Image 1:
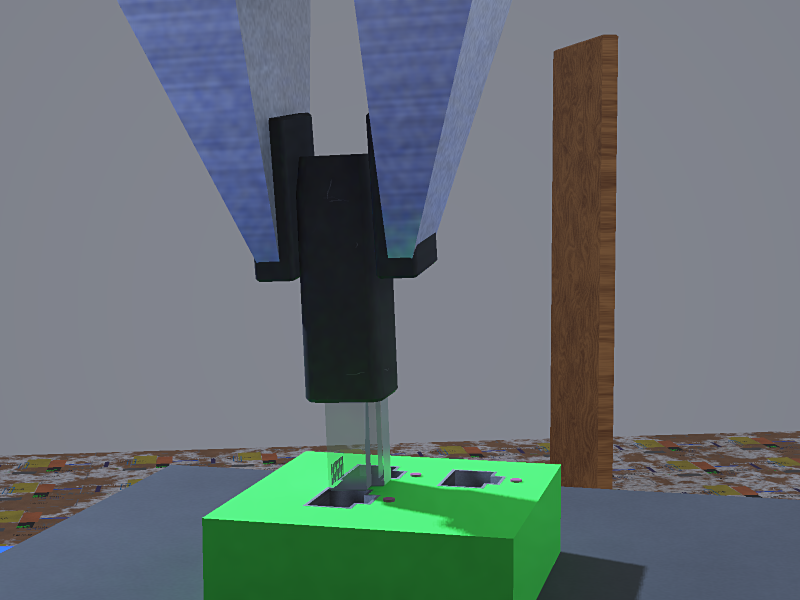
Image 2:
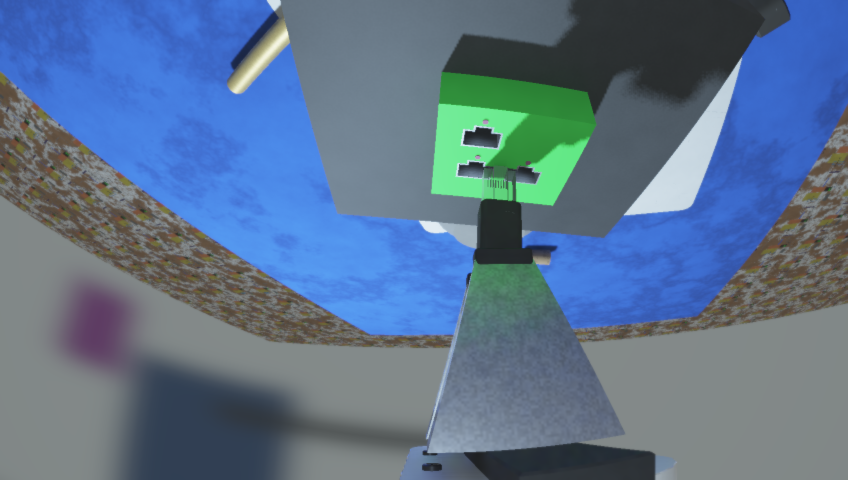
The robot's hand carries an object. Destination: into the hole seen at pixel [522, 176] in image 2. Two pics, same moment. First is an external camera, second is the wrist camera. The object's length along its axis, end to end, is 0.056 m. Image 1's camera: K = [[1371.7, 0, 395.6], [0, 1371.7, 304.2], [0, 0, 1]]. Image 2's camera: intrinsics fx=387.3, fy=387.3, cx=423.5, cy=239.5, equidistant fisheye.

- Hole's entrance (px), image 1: (338, 497)
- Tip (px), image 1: (356, 483)
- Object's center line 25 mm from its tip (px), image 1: (350, 337)
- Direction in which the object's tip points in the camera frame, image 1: [0.04, 1.00, 0.09]
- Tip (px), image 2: (498, 174)
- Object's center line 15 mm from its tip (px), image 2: (498, 208)
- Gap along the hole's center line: 0.3 mm
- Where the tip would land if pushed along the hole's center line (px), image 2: (498, 173)
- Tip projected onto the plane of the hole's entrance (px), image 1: (356, 485)
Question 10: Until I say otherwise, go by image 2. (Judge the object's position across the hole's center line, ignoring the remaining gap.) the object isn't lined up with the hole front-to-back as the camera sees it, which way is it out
forward, toward the camera
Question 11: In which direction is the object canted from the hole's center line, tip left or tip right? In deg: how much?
1 degree right
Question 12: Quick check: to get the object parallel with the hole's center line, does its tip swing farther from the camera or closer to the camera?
Farther
